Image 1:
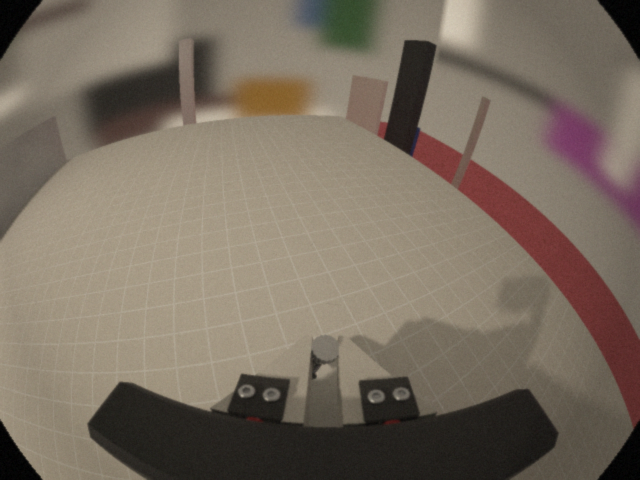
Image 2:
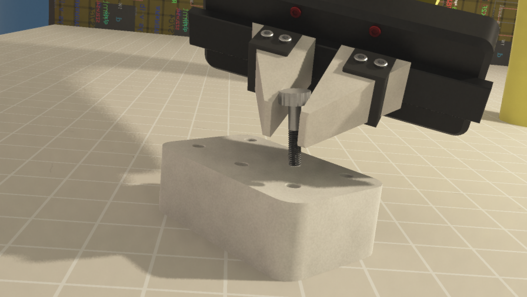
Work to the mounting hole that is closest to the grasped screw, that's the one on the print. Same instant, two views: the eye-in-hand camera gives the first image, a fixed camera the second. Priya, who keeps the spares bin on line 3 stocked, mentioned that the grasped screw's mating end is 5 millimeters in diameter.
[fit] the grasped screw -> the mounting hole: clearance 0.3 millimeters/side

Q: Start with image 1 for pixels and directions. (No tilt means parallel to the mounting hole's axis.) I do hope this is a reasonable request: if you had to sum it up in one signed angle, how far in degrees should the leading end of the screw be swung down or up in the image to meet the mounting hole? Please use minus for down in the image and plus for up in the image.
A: +2.6°
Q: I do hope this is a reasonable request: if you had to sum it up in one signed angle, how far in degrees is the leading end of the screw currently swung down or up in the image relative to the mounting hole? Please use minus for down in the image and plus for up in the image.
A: -2.6°
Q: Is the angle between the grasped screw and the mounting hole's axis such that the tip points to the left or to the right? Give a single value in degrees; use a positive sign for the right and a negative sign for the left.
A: -5.6
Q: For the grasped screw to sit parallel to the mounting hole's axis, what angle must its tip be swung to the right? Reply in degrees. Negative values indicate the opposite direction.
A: 5.6
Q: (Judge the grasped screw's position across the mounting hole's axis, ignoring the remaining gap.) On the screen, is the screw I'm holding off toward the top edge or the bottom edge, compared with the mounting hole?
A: top
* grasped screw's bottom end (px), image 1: (313, 368)
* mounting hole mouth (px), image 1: (312, 374)
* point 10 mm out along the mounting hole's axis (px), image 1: (313, 370)
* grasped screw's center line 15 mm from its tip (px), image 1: (319, 358)
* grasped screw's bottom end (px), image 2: (294, 165)
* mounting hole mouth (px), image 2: (293, 185)
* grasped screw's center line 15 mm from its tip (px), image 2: (294, 126)
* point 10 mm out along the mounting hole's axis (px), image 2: (295, 160)
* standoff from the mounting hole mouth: 8.5 mm
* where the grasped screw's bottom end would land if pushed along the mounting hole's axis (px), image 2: (292, 186)
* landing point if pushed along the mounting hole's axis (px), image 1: (312, 372)
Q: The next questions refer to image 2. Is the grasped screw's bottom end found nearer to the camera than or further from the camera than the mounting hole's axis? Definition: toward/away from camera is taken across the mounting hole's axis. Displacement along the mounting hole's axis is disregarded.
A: nearer
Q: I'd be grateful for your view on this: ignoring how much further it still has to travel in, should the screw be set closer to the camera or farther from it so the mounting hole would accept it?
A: farther
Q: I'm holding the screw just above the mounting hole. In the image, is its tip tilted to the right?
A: Yes
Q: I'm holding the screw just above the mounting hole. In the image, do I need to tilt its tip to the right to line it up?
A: No
